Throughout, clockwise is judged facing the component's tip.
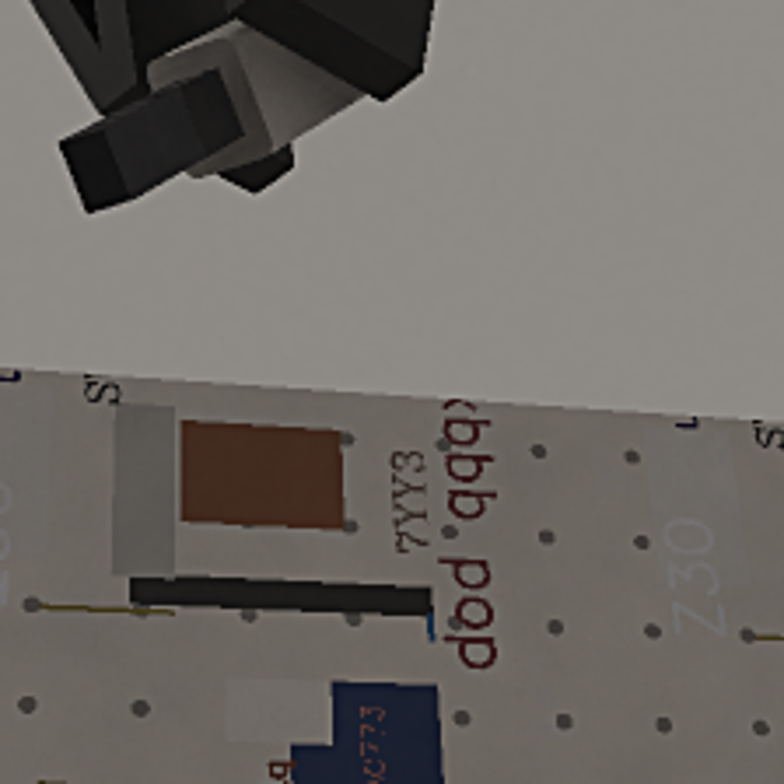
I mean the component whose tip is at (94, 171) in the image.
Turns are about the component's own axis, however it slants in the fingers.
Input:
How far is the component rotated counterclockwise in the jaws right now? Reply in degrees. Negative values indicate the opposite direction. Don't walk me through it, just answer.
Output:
-15.8
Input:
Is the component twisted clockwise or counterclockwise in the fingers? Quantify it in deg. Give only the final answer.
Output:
15.8 degrees clockwise
